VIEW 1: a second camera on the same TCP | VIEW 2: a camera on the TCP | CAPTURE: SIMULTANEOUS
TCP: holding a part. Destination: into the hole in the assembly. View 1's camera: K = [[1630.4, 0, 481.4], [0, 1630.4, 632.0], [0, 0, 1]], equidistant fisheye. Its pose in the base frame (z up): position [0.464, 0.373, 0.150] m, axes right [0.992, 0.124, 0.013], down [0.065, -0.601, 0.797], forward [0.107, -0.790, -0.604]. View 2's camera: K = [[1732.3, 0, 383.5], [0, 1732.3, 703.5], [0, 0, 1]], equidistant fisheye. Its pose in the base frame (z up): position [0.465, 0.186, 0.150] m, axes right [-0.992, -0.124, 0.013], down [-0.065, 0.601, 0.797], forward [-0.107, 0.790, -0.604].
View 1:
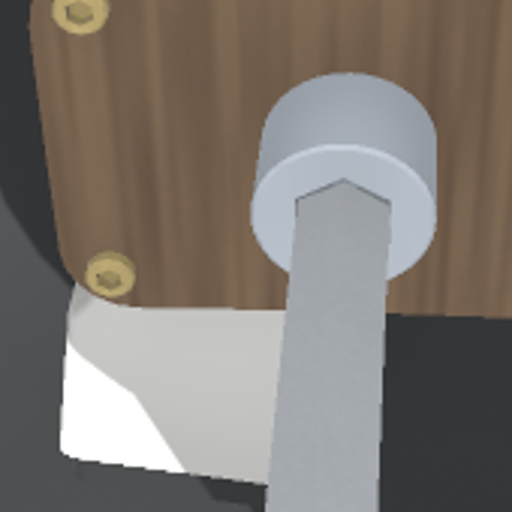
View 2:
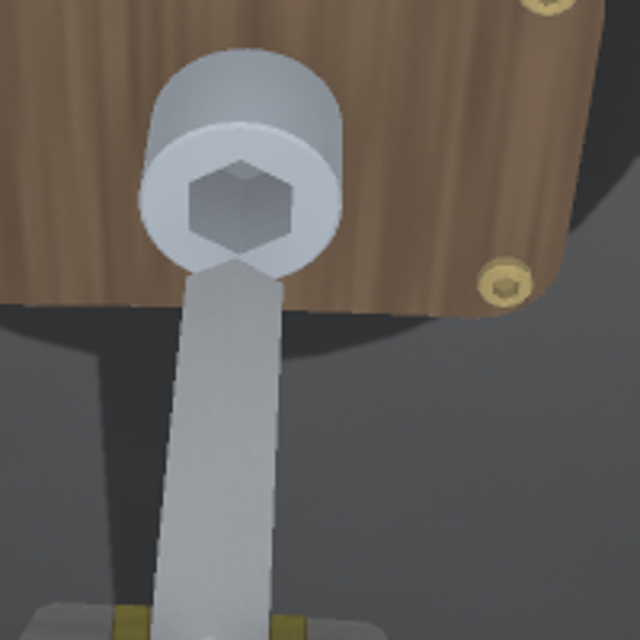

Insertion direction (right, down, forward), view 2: [-0.01, -0.80, 0.60]
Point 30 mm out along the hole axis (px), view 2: (221, 449)
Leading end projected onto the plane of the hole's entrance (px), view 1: (345, 179)
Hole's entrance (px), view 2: (240, 208)
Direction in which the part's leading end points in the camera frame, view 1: [-0.01, -0.80, 0.60]
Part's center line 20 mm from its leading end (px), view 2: (221, 460)
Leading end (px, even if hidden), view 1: (342, 220)
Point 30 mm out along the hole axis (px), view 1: (326, 450)
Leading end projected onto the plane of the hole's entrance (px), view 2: (237, 253)
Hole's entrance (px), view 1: (343, 221)
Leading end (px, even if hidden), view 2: (233, 296)
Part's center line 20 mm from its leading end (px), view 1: (330, 373)
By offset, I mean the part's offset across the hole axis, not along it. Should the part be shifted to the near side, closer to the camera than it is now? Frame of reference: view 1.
No
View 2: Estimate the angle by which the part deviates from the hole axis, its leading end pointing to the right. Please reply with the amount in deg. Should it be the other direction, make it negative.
0
